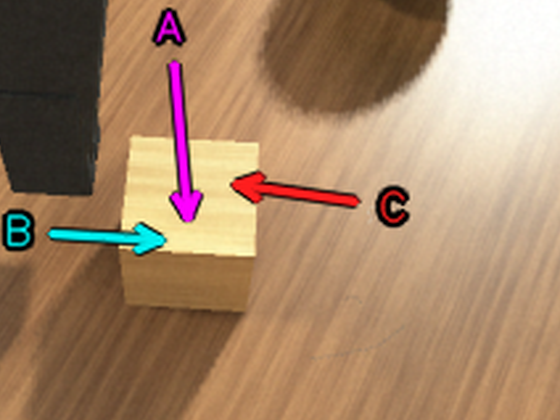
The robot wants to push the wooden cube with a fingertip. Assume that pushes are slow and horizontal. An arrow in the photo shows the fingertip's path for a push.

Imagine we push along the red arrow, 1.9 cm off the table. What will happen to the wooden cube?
It slides, and turns counterclockwise by about 10° (seen from above).
